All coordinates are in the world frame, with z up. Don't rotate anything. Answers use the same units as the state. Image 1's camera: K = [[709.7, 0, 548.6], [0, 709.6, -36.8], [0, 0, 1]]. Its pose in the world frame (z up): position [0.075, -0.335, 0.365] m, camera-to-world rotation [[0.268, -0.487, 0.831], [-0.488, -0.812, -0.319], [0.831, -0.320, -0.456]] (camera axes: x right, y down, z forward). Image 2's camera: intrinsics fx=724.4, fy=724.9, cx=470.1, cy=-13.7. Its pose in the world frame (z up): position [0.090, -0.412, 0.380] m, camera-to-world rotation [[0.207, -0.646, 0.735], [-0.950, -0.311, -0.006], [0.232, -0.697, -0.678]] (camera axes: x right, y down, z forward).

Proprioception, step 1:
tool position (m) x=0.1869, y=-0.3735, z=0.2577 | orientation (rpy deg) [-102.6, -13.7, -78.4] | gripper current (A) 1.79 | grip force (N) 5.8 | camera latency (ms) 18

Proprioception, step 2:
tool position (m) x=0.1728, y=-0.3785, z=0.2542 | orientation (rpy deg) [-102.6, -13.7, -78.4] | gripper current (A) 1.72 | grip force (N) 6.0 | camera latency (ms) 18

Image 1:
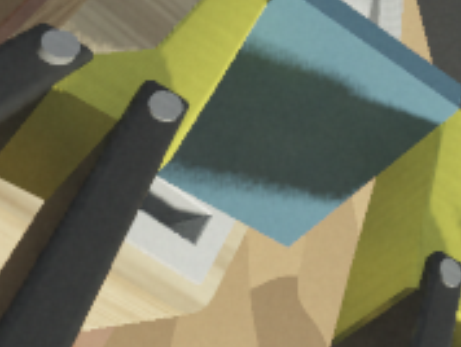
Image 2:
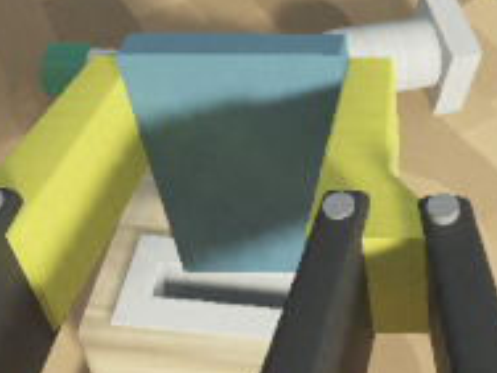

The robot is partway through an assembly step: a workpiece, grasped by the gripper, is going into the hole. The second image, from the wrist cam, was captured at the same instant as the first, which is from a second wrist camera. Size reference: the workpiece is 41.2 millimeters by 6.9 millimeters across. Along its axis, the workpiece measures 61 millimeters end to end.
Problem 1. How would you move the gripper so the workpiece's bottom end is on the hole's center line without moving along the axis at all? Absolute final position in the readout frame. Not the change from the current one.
x=0.1734, y=-0.3702, z=0.2542

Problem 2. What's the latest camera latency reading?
18 ms

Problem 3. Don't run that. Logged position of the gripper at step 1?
x=0.1869, y=-0.3735, z=0.2577
